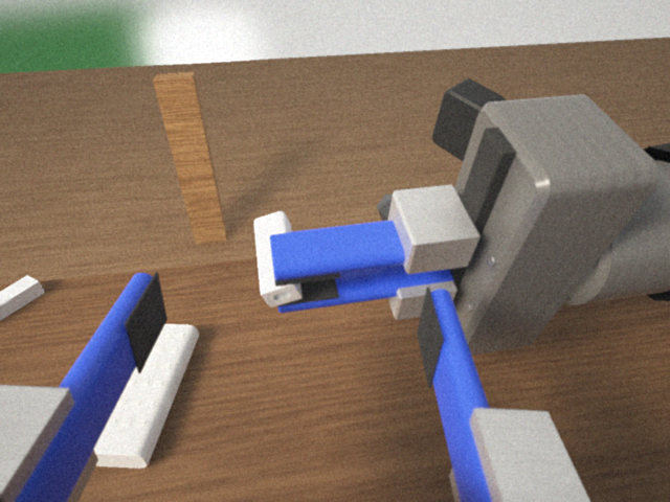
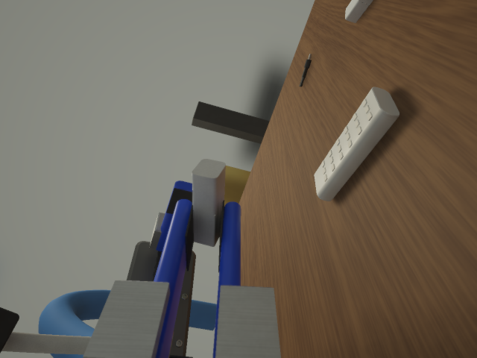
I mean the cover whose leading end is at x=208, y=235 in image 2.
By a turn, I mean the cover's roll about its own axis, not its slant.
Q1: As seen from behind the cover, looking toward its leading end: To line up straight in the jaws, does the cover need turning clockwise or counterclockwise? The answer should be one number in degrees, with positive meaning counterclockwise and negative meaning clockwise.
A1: 15.8
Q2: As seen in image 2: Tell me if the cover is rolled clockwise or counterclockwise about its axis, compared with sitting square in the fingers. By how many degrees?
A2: clockwise, 15.8 degrees
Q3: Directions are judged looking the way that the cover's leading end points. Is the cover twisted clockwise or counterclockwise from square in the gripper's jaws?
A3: clockwise
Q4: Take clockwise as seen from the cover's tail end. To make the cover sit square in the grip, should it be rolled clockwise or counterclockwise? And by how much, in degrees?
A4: counterclockwise, 15.8 degrees
